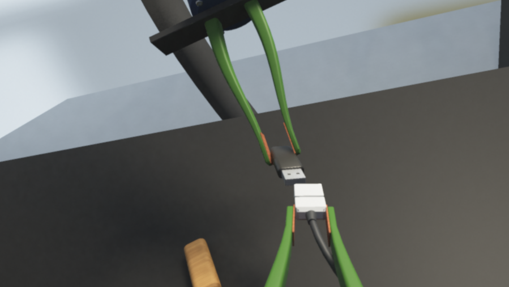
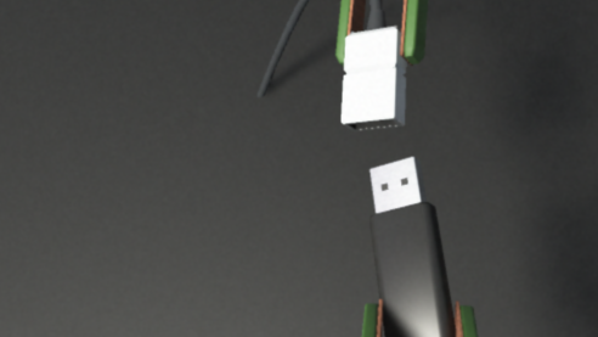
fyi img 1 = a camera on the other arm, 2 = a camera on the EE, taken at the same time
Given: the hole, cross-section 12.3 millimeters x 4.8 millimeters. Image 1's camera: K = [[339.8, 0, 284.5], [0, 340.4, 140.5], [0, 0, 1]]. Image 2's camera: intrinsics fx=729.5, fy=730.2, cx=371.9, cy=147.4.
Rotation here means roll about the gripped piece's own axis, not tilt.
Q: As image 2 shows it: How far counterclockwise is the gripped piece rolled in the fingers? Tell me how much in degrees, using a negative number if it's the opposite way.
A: +23.3
